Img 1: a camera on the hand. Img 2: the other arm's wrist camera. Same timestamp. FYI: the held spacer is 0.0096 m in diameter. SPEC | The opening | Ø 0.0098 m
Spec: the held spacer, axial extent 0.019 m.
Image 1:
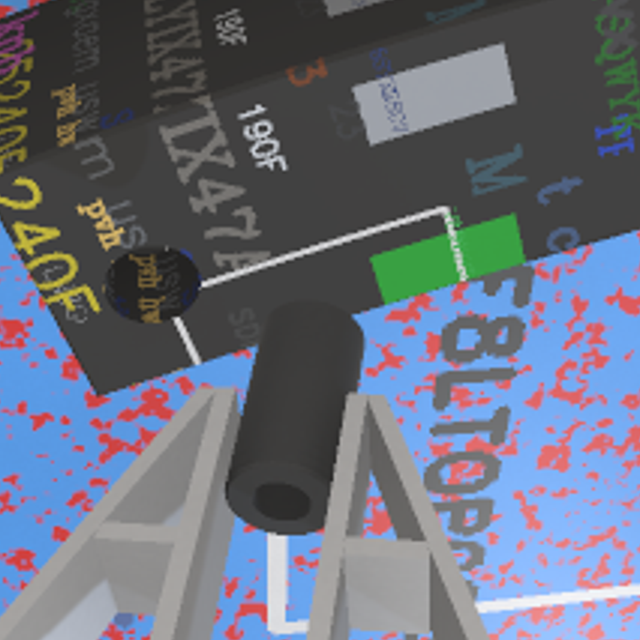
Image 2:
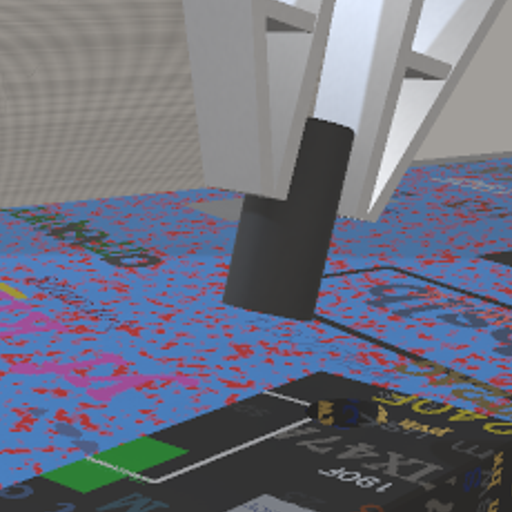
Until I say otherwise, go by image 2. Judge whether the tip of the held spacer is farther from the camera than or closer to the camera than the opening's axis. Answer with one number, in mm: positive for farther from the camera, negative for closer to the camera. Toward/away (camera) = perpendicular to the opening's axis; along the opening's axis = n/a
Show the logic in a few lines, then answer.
Image 2: tip at (267, 312), opening at (348, 412)
Image 1: tip at (313, 338), opening at (152, 285)
Let g be the gap along the axis, d the offset away from image 2's camera, and s the offset to the right in image 2
s ≈ -9.3 mm
In image 2 it looks 9.9 mm out along the axis: 0.94 g + 0.33 d + 0.01 s = 9.9
In image 1 it looks 14.2 mm across the axis (right is positive): -0.6 d - 0.8 s = 14.2
Solving: g = 14.6 mm, d = -11.3 mm
Answer: -11.3
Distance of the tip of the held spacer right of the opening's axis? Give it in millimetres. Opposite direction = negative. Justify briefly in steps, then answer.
Tip at (267, 312), opening at (348, 412)
Gap along the axis ≈ 14.7 mm
Pushed straight in, it lands at (262, 444)
Its miss has a component of 84.0 px left
Scale that way ≈ 9.01 px/mm
Offset = 84.0 / 9.01 = 9.3 mm
Answer: -9.3
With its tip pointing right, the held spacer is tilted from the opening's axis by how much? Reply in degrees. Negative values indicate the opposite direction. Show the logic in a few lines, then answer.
Tip at (267, 312)
10 mm back along its center line: (288, 215)
If it were straight, that would be at (270, 215)
The difference has a component of 17.2 px right
At about 9.89 px/mm, that's 17.2 / 9.89 = 1.7 mm
Its rear end leans asin(1.7 / 10) = 10° that way, so its tip points left
Answer: -10
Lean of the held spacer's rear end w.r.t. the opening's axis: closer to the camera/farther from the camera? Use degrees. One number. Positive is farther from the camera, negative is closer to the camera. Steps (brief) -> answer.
If it were straight, the held spacer would be seen about 75° from end-on
It's seen about 87° from end-on
Its rear end leans 87 - 75 = 12° farther from the camera, so its tip points closer to the camera
Answer: 12
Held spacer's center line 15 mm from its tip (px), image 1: (289, 461)
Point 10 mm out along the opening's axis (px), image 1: (157, 348)
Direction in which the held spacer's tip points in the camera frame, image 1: [0.09, -0.78, 0.62]
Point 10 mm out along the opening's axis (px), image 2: (353, 328)
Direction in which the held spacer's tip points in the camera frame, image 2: [-0.20, 0.96, 0.19]
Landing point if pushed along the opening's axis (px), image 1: (292, 246)
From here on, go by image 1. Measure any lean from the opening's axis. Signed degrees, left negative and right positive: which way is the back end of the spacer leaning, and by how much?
-16°
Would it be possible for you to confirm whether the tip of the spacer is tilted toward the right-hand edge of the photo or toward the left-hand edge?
It is tilted toward the right-hand edge.
